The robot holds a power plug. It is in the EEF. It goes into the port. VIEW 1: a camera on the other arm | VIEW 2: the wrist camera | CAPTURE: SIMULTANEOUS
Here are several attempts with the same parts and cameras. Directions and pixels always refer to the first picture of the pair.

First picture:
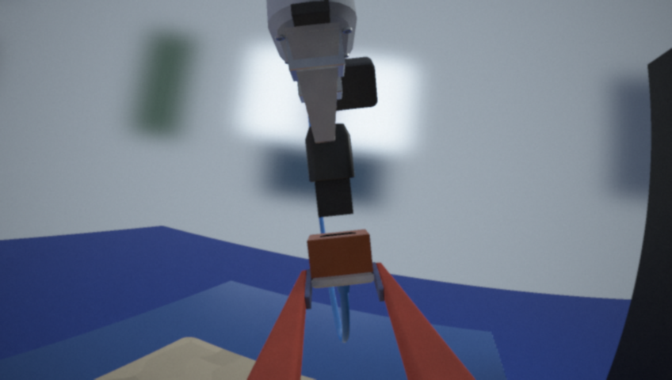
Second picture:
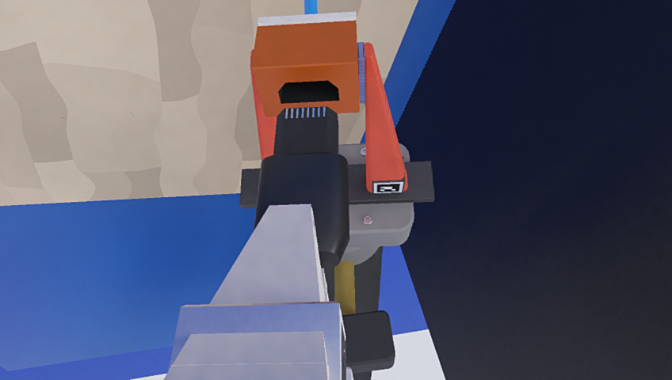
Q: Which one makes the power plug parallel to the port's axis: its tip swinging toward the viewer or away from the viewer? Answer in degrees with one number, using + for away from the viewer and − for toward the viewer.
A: 0
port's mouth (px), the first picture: (337, 234)

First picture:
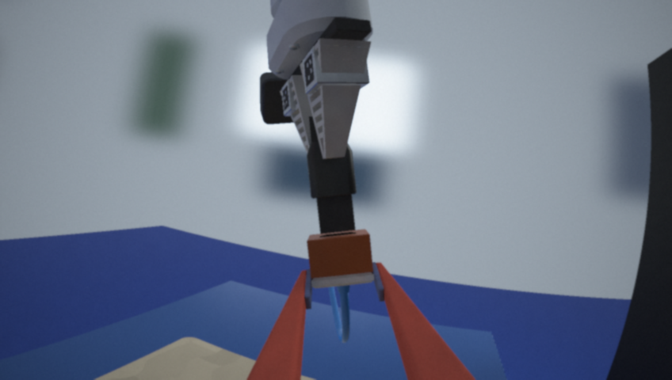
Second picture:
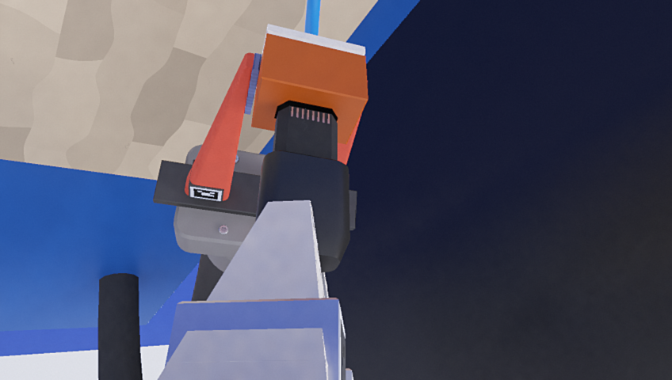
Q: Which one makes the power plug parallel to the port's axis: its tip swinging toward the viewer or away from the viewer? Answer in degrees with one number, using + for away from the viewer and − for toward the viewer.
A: 0
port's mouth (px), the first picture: (337, 234)

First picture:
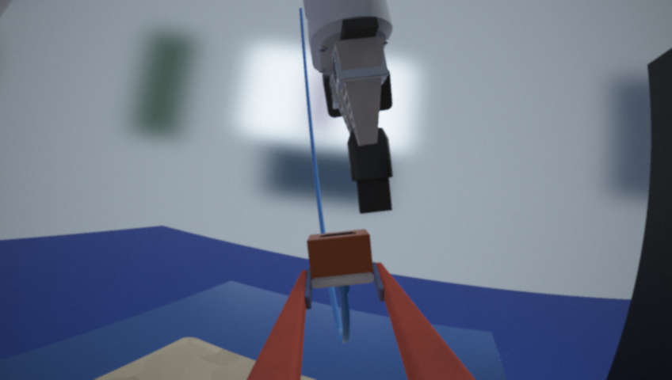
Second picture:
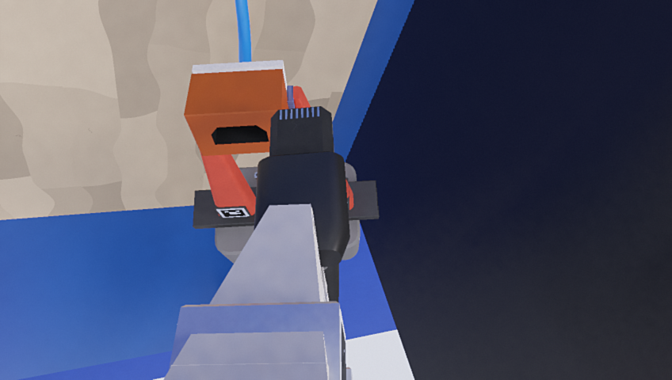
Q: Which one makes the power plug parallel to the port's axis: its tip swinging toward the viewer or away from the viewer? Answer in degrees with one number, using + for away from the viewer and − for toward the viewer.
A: 0
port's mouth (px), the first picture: (337, 234)
